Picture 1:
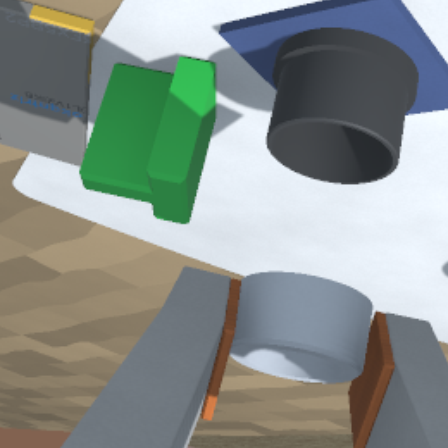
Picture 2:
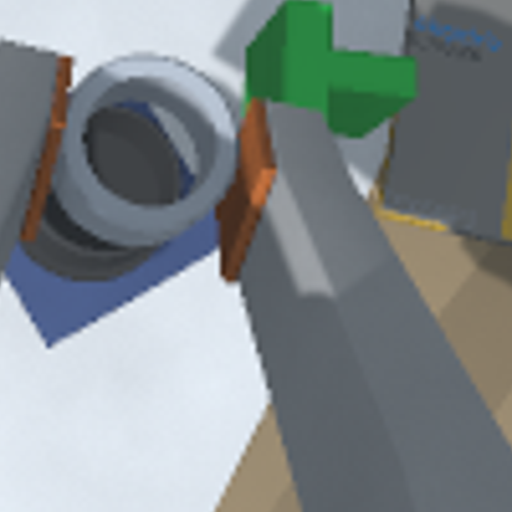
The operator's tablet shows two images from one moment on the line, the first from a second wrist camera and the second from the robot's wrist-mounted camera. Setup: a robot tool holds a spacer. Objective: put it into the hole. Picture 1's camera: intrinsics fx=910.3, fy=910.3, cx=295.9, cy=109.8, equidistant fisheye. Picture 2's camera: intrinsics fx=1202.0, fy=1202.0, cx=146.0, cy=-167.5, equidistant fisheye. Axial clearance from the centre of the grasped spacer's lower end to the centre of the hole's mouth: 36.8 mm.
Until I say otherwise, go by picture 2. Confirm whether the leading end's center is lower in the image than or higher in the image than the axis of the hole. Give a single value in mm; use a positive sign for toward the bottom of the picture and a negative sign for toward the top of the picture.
+5.1
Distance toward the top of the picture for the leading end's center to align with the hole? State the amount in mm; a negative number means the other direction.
+5.1
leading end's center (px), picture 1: (305, 297)
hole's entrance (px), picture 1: (331, 154)
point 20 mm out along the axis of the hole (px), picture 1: (317, 233)
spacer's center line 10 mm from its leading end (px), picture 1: (297, 342)
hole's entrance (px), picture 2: (104, 178)
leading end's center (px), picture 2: (134, 161)
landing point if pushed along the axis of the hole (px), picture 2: (101, 203)
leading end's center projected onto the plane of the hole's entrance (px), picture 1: (334, 144)
